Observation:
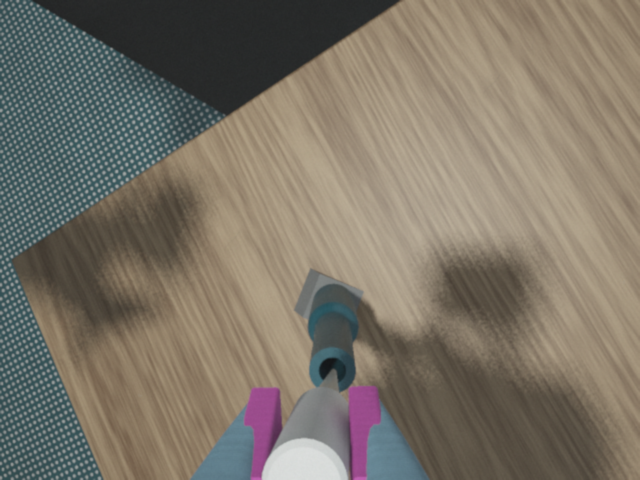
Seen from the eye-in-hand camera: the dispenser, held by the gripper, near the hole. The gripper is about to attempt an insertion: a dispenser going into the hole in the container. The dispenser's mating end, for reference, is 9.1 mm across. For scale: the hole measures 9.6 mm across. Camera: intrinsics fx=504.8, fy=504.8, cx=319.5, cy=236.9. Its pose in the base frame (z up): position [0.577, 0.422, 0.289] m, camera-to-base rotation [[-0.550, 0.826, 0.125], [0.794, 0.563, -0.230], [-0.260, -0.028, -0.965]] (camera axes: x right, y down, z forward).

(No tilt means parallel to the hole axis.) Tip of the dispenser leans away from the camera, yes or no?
Yes
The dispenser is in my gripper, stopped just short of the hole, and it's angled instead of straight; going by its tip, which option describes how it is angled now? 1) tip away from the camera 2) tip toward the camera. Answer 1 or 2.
1
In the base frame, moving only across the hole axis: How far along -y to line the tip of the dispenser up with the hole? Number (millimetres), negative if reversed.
0
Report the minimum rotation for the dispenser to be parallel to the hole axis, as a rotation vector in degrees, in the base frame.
[-7, 5, -2]
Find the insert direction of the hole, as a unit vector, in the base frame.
[0.05, -0.24, -0.97]
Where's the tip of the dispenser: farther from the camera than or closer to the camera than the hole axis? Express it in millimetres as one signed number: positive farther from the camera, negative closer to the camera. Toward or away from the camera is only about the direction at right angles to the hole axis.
-1
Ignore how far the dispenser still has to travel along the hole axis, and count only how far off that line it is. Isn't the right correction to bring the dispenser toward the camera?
No
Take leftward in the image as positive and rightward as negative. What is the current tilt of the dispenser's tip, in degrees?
-3°
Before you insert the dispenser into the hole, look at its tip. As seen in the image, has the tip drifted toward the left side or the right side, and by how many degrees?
The right side, 3 degrees
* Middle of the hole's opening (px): [332, 370]
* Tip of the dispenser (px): [333, 371]
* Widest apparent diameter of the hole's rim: 27 px
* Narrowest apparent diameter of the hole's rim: 27 px
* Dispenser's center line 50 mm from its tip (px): [323, 410]
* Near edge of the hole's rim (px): [332, 357]
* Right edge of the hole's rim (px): [346, 370]
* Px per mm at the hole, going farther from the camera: 2.8
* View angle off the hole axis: 19°
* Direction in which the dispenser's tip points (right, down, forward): [0.07, 0.08, 0.99]
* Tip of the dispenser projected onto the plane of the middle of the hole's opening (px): [333, 366]
